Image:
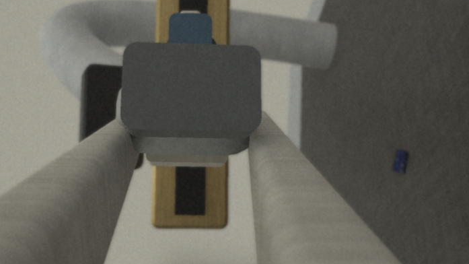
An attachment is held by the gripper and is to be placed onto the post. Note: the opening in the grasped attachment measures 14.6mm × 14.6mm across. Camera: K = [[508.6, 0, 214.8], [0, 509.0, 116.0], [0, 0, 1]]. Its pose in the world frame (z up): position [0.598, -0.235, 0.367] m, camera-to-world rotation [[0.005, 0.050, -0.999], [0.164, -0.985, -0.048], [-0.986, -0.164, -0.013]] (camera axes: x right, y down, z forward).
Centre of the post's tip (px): (190, 34)
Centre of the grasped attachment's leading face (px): (187, 128)
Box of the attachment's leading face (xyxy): [147, 90, 224, 167]
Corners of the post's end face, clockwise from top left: (169, 12), (212, 13), (211, 56), (168, 55)
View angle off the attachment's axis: 10°
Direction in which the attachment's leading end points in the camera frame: [-0.07, 0.19, 0.98]
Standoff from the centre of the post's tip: 1.3 mm
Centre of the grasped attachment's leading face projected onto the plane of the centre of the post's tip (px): (187, 129)
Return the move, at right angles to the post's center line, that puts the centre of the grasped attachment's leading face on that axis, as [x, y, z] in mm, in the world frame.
[-4.8, 29.0, 4.0]
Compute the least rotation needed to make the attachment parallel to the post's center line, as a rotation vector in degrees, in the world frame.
[0, -1, -5]
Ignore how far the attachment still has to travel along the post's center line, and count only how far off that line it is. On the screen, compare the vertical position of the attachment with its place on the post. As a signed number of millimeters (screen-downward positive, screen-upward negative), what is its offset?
+29.6 mm
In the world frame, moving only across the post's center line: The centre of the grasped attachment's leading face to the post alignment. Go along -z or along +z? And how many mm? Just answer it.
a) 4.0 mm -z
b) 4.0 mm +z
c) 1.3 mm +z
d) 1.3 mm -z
b
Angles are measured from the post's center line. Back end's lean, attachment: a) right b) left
a
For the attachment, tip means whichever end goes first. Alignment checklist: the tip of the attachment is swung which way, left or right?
left
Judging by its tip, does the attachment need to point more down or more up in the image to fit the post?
up
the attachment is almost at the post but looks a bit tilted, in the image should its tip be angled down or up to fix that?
its tip should be angled up.
